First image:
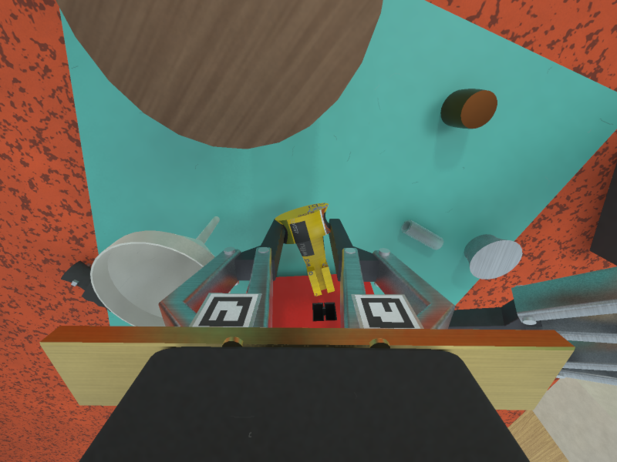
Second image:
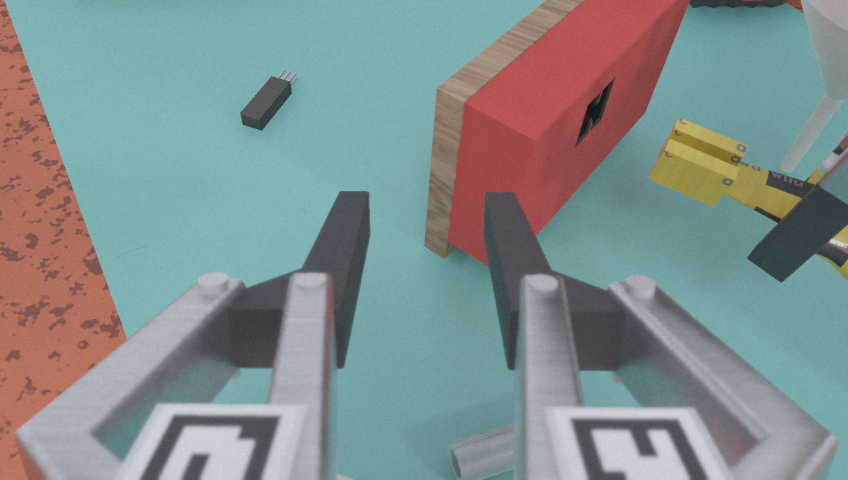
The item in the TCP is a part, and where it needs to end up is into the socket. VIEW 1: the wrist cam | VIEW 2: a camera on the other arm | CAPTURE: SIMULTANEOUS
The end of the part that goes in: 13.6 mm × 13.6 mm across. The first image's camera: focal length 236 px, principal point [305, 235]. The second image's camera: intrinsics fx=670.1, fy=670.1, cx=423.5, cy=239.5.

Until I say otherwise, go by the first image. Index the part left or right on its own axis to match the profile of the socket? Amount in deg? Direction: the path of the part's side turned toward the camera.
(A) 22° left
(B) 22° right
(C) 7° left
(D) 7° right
C
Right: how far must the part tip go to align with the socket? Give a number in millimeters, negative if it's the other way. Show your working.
Tip at [323, 287], socket at [324, 311]
Gap along the axis ≈ 22.8 mm
Pushed straight in, it lands at [324, 310]
Its miss has a component of 0.1 px left
Scale that way ≈ 1.37 px/mm
Offset = 0.1 / 1.37 = 0.1 mm
Final answer: 0.1
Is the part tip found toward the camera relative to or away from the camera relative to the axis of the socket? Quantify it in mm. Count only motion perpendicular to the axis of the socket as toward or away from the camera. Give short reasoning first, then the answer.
The first image: tip at [323, 287], socket at [324, 311]
The second image: tip at [663, 148], socket at [594, 112]
Let g be the gap along the axis, d the offset away from the first image's camera, and s the offset to the right in the first image
s ≈ -0.1 mm
In the first image it looks 15.4 mm out along the axis: 0.66 g + 0.75 d = 15.4
In the second image it looks 22.2 mm out along the axis: 0.97 g + 0.14 d - 0.18 s = 22.2
Solving: g = 22.8 mm, d = 0.5 mm
Final answer: Away, 0.5 mm
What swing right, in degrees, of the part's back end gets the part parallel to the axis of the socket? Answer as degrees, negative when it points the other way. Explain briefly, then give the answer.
Tip at [323, 287]
50 mm back along its center line: [304, 222]
If it were straight, that would be at [320, 223]
The difference has a component of 16.0 px left
At about 1.71 px/mm, that's 16.0 / 1.71 = 9.4 mm
Its back end leans asin(9.4 / 50) = 11° that way, so its tip points right
Final answer: 11
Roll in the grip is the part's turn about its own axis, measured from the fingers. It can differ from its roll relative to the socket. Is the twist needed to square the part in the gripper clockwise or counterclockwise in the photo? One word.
clockwise
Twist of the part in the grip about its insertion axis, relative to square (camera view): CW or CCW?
CCW
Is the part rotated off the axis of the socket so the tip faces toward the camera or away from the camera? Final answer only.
Toward
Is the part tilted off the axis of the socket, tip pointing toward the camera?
Yes
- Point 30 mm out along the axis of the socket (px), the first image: [323, 280]
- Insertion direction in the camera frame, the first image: [0.07, 0.86, 0.51]
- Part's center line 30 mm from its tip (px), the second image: [764, 191]
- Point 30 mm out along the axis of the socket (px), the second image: [686, 158]
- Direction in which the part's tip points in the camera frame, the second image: [-0.88, -0.43, 0.19]
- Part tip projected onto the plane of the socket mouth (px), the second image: [594, 114]
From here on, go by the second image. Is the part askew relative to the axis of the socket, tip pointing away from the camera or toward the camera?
Toward
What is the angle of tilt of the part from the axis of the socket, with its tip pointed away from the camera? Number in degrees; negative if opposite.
-11
